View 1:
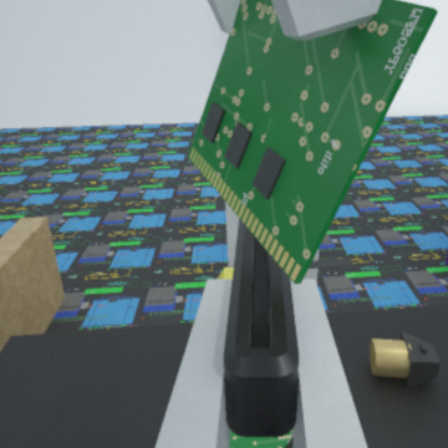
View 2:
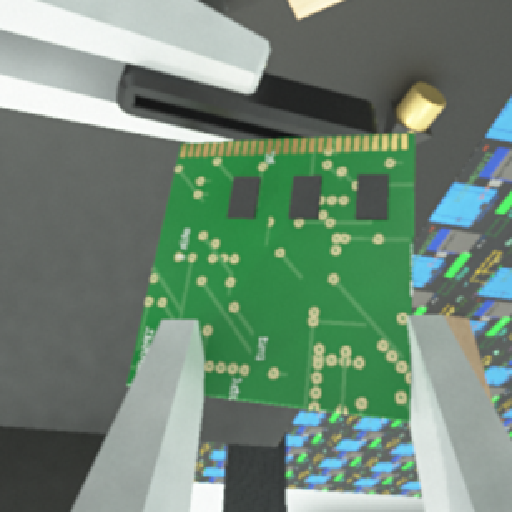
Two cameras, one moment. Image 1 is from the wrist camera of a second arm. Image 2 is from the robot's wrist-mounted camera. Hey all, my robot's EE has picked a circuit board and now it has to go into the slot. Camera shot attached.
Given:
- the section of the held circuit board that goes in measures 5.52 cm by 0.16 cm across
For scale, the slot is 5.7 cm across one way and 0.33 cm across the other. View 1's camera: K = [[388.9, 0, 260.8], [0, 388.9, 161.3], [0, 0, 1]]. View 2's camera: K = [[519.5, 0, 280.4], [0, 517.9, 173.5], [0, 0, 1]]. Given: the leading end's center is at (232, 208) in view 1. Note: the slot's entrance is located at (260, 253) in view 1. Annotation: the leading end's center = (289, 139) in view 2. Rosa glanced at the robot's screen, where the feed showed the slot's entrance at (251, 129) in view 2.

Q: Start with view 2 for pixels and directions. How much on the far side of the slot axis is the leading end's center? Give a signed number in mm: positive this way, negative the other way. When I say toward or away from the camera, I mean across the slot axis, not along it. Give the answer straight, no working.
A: -5
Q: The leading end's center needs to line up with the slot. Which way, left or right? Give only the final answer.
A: Left
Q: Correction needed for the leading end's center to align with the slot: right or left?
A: Left
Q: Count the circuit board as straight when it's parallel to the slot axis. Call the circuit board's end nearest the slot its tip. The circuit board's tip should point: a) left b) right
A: a
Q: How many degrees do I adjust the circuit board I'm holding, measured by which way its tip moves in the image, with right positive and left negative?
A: -6°
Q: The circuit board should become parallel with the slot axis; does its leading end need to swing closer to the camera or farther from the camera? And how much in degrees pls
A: Farther, 20 degrees
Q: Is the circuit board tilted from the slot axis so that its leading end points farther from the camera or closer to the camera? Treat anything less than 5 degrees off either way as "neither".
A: Closer
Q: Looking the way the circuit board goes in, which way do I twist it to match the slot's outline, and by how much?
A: Clockwise, 34°
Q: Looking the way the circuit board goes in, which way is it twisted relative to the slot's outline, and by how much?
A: Counterclockwise, 34°
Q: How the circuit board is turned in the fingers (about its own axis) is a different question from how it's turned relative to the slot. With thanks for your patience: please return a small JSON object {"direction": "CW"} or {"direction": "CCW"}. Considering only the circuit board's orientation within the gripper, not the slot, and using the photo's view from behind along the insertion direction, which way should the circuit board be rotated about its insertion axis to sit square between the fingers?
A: {"direction": "CW"}
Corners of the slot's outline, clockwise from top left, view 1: (255, 202), (266, 202), (270, 346), (250, 346)
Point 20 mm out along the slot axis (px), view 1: (260, 176)
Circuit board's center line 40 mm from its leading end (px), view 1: (294, 54)
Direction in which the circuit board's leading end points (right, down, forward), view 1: [-0.36, 0.88, 0.32]
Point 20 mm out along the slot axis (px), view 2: (248, 189)
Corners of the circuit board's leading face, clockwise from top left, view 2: (183, 142), (410, 132), (411, 135), (186, 145)
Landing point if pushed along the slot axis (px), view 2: (289, 115)
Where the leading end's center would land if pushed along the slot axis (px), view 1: (233, 237)
